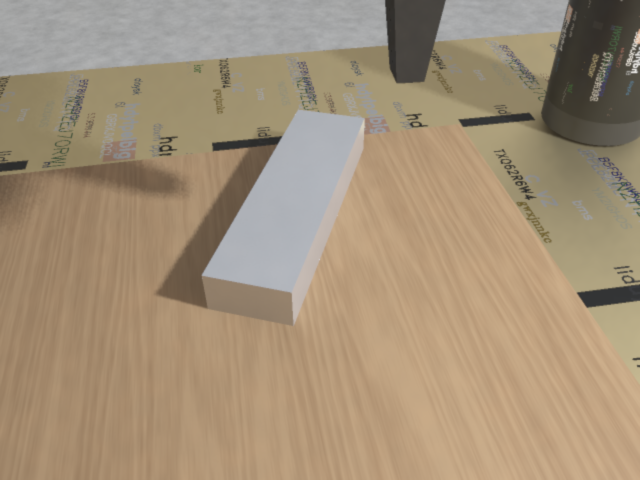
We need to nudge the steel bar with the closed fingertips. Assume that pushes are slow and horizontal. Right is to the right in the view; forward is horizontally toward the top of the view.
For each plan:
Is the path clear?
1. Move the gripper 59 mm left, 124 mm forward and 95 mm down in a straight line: No
